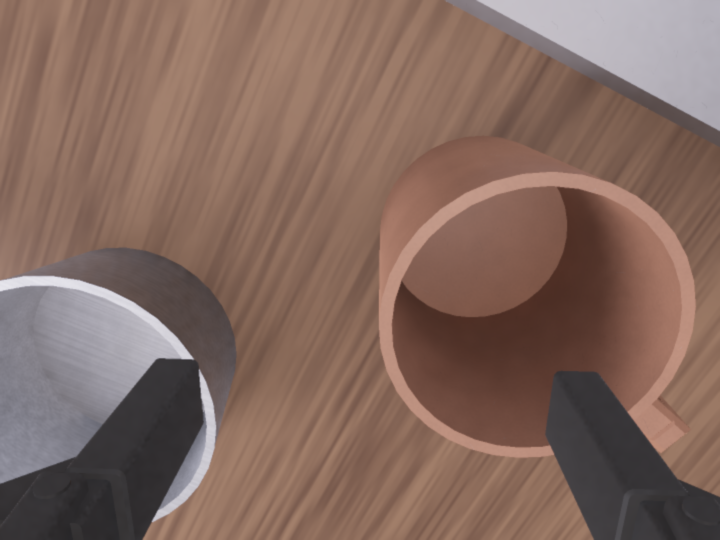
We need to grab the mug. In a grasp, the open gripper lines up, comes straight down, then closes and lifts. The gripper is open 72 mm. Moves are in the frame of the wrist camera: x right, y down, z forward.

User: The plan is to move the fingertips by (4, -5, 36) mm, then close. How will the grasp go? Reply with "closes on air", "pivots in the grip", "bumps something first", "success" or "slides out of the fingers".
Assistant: closes on air
